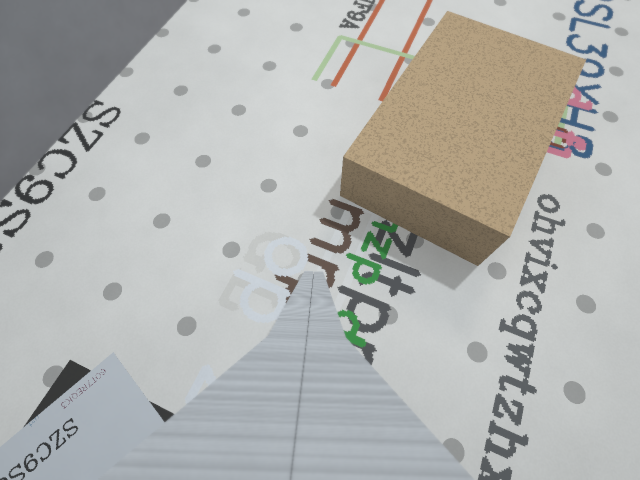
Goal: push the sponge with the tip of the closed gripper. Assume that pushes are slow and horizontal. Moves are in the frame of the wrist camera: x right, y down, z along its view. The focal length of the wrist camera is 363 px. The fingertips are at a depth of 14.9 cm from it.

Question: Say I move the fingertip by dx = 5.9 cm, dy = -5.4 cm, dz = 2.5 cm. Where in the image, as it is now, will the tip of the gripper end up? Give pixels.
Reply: (437, 160)

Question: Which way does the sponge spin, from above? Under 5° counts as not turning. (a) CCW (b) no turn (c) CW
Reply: b

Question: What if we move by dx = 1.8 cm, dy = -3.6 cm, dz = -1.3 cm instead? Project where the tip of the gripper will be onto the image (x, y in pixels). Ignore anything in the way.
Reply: (362, 187)

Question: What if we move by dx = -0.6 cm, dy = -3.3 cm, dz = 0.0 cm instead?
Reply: (298, 198)

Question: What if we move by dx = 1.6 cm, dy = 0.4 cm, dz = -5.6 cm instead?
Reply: (373, 317)
